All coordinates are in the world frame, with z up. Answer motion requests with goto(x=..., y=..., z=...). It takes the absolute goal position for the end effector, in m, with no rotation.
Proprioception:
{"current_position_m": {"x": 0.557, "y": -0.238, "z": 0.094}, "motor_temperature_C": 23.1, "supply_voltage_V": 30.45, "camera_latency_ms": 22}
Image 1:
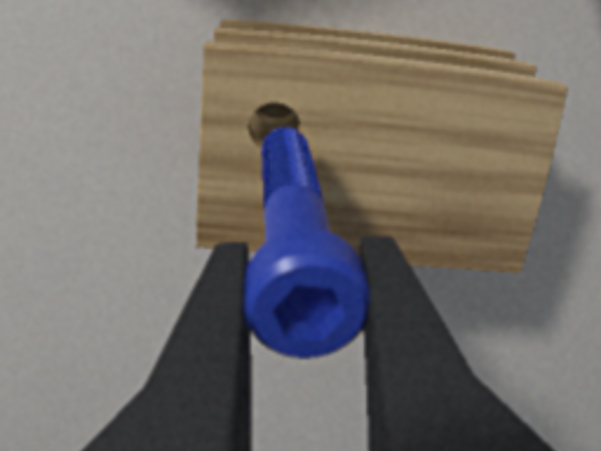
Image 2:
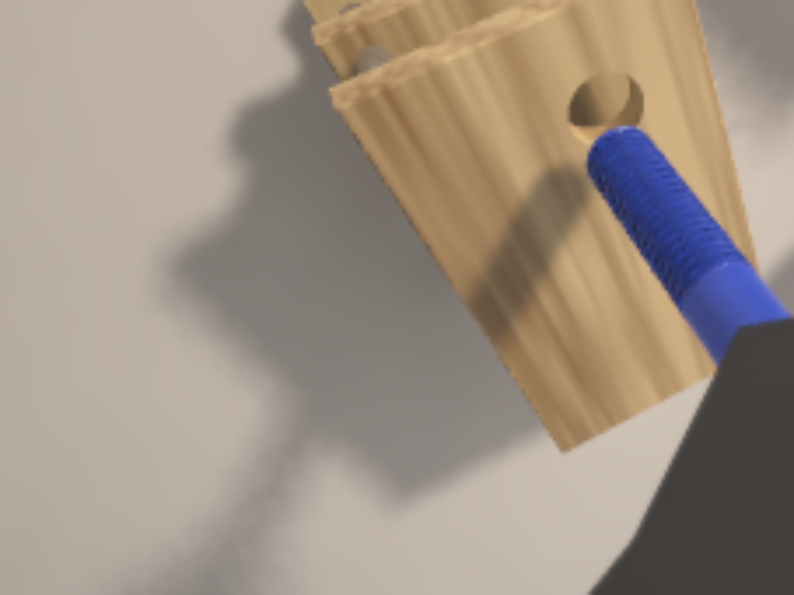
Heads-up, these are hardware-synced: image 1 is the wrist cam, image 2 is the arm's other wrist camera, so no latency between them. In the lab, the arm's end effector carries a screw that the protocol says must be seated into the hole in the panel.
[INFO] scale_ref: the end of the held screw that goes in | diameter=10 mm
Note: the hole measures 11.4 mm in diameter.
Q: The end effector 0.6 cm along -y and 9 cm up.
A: goto(x=0.557, y=-0.244, z=0.184)

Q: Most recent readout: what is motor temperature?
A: 23.1 C
